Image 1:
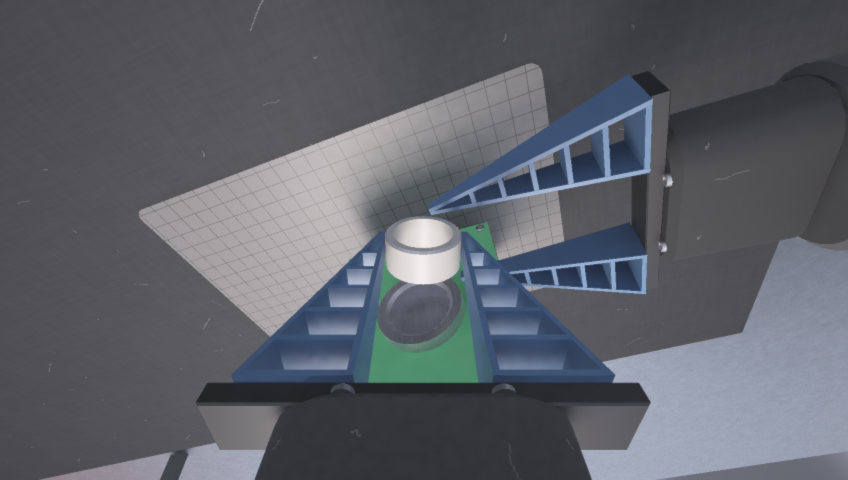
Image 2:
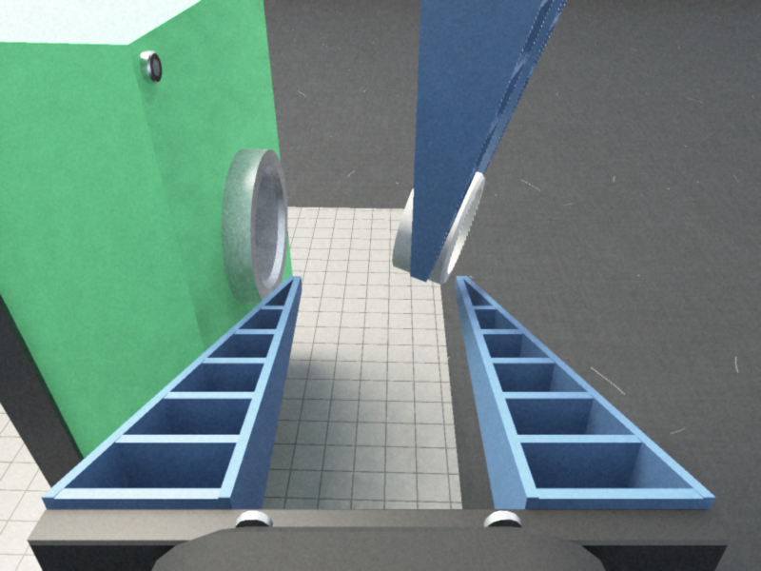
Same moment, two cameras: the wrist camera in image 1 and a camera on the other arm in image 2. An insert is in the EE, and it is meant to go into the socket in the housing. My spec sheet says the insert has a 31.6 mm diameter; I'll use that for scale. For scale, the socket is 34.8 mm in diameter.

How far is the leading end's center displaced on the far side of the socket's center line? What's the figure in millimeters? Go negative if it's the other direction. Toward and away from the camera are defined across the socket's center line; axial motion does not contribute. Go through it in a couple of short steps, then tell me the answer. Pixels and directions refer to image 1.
Image 1: leading end at [423, 262], socket at [418, 305]
Image 2: leading end at [414, 213], socket at [271, 227]
Let g be the gap along the axis, d the offset away from image 1's camera, and s the offset to the right in image 1
s ≈ 11.1 mm
In image 1 it looks 15.4 mm out along the axis: 0.67 g + 0.74 d - 0.03 s = 15.4
In image 2 it looks 38.7 mm out along the axis: 0.97 g + 0.18 d - 0.16 s = 38.7
Solving: g = 45.4 mm, d = -19.9 mm
Final answer: -19.9
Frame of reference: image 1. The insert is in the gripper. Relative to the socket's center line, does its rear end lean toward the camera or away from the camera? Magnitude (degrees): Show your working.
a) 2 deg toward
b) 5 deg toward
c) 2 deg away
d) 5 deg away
Leading end at [423, 262]
10 mm back along its center line: [423, 242]
If it were straight, that would be at [416, 245]
The difference has a component of 1.3 px away from the camera
At about 1.52 px/mm, that's 1.3 / 1.52 = 0.9 mm
Its rear end leans asin(0.9 / 10) = 5° that way, so its leading end points toward the camera
Final answer: d
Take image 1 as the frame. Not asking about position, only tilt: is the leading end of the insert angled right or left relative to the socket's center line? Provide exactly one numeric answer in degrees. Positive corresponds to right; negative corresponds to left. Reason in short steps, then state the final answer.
Leading end at [423, 262]
10 mm back along its center line: [423, 242]
If it were straight, that would be at [416, 245]
The difference has a component of 8.2 px right
At about 2.41 px/mm, that's 8.2 / 2.41 = 3.4 mm
Its rear end leans asin(3.4 / 10) = 20° that way, so its leading end points left
Final answer: -20
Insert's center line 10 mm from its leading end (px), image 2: [448, 225]
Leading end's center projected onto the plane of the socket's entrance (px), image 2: [252, 207]
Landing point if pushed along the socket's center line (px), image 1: [449, 322]
